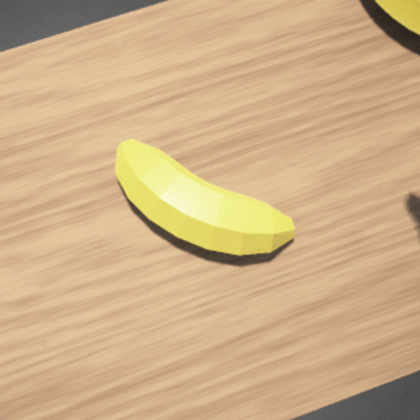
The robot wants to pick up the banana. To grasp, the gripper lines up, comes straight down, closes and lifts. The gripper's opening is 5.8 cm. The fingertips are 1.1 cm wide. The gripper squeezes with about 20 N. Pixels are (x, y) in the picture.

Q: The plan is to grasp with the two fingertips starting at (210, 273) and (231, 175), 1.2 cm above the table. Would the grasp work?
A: Yes
